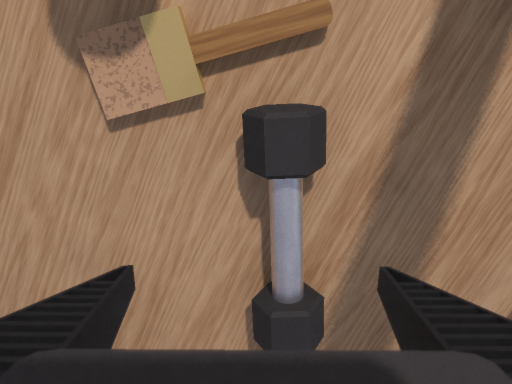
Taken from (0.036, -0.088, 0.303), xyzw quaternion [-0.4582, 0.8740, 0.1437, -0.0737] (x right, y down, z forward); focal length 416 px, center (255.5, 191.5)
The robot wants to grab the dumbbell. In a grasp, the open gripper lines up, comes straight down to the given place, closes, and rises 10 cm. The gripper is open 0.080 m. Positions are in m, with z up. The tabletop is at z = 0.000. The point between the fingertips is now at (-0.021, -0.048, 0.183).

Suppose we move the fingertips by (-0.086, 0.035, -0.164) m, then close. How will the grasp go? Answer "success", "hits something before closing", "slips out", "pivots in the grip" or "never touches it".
pivots in the grip

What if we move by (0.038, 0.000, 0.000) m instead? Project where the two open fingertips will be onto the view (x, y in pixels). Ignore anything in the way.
(52, 185) and (316, 186)

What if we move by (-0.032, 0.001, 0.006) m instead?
(190, 357) and (429, 358)
